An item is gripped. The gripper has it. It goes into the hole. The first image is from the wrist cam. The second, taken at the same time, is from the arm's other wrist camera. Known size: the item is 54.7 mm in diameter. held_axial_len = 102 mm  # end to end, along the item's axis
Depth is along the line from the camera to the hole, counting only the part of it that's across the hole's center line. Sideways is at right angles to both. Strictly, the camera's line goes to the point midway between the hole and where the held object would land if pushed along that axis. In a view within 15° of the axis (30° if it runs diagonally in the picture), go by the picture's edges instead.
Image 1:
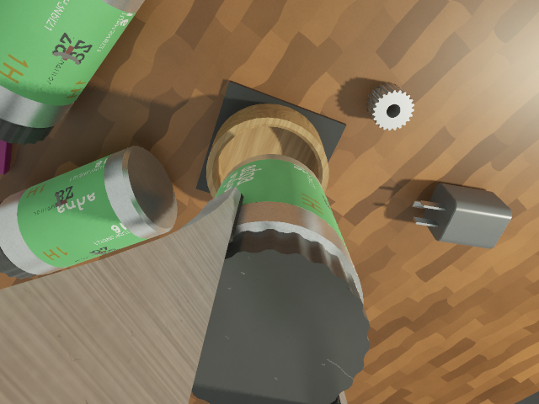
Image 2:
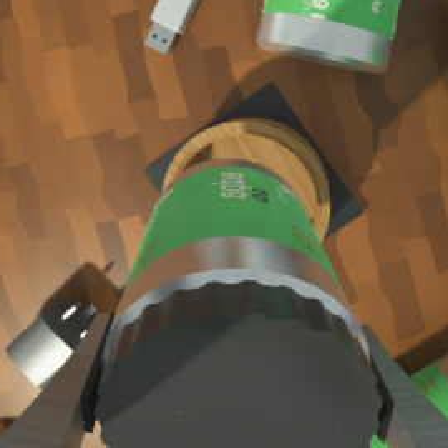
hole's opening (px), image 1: (267, 177)
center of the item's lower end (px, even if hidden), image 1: (270, 206)
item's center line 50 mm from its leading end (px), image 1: (269, 250)
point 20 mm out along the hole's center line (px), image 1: (267, 194)
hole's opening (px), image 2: (244, 206)
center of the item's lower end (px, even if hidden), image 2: (228, 230)
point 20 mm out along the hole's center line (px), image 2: (237, 218)
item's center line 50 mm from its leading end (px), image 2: (232, 298)
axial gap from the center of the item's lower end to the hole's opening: 32.2 mm
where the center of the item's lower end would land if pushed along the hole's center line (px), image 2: (241, 209)
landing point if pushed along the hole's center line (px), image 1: (270, 177)
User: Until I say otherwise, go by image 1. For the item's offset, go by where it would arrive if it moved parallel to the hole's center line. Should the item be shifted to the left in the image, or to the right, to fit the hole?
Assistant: It should be shifted to the left.
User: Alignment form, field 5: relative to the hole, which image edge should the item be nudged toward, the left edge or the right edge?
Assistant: Left edge
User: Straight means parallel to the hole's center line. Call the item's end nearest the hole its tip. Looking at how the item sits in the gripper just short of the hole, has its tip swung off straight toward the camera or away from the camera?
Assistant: Its tip has swung 12° away from the camera.
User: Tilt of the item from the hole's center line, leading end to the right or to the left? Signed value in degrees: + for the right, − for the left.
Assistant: 1
